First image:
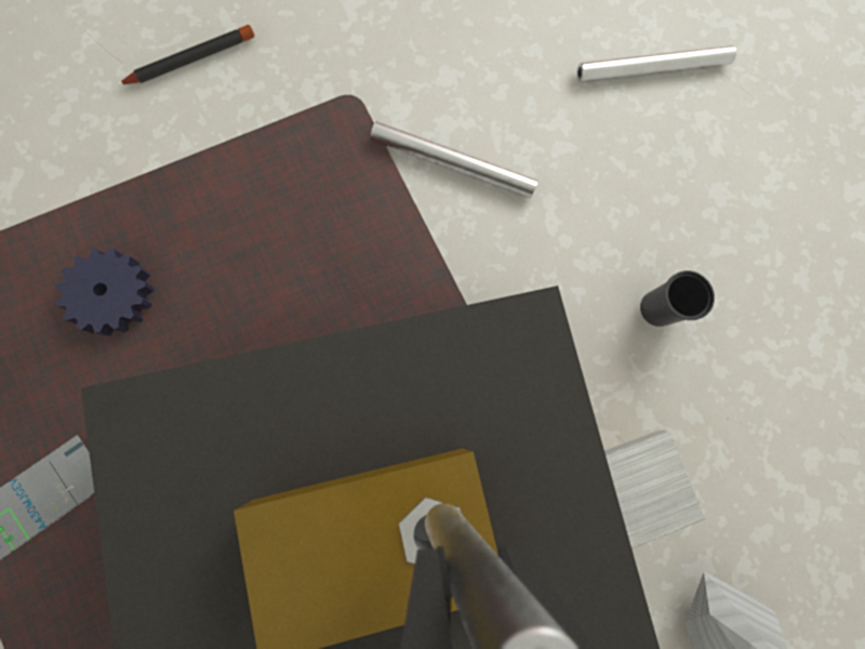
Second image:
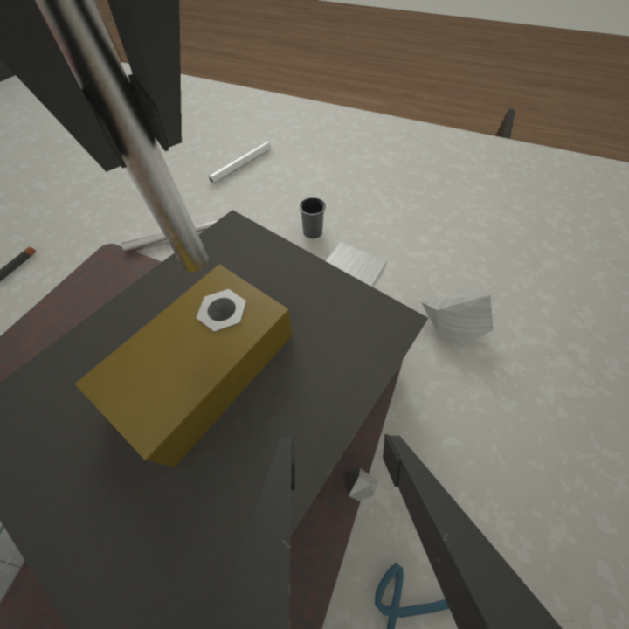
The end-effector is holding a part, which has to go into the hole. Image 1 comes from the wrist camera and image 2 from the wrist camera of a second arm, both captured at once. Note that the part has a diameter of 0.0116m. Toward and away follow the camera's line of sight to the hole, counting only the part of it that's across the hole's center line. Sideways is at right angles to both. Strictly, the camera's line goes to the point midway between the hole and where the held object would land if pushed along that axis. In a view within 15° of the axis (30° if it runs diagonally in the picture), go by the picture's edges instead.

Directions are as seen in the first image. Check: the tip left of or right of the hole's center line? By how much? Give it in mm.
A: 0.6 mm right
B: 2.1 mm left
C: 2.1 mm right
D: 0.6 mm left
A
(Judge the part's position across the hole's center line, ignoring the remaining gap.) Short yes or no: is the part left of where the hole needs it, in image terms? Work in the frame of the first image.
No
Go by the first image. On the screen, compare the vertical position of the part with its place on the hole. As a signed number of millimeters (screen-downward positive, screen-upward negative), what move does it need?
+8.5 mm
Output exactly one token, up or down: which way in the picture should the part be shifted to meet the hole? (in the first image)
down
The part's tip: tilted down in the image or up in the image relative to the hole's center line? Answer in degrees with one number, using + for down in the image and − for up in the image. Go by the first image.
0
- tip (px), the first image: (443, 523)
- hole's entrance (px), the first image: (433, 534)
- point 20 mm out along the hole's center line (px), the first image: (439, 547)
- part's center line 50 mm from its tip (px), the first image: (469, 565)
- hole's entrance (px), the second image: (221, 309)
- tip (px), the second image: (195, 261)
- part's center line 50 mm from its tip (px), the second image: (136, 145)
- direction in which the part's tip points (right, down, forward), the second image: [0.01, 0.53, 0.85]
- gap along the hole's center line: 27.4 mm
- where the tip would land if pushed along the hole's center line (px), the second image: (214, 298)
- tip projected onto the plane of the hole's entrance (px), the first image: (435, 509)
